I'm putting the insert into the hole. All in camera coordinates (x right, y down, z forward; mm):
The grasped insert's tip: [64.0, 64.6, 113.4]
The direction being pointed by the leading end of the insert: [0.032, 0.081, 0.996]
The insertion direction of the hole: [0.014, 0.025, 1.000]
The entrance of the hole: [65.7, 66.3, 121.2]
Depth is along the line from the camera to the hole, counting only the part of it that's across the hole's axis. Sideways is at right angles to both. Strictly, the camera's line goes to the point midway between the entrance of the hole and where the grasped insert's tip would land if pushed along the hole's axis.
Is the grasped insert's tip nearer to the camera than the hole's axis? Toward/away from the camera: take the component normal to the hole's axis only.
Yes
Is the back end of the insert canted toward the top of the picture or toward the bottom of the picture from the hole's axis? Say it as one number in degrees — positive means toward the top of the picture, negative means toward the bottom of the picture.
2
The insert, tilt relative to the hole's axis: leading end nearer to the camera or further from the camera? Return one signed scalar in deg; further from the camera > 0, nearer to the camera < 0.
3
